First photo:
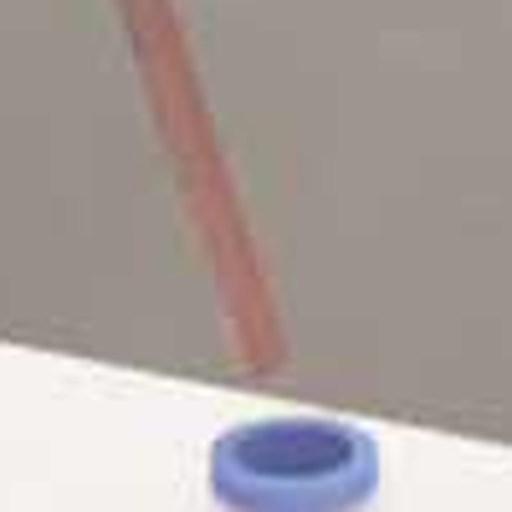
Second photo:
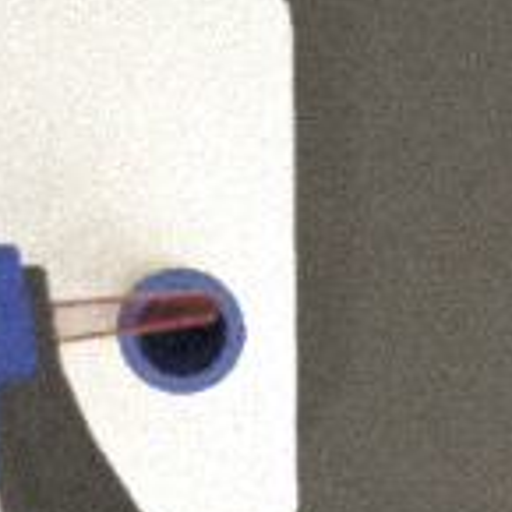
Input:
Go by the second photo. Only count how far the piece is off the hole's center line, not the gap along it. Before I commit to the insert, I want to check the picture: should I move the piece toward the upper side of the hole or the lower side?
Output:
Move it toward the lower side in the picture.
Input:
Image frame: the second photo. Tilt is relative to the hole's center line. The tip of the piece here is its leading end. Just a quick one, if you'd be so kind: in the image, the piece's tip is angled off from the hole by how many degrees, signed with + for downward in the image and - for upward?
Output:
+3°
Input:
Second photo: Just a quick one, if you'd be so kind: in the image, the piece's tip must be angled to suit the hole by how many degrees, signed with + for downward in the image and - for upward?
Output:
-3°
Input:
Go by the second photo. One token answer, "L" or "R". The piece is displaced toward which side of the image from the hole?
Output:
R
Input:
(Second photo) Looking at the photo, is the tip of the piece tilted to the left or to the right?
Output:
To the right.
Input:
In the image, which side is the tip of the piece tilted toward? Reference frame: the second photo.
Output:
Right
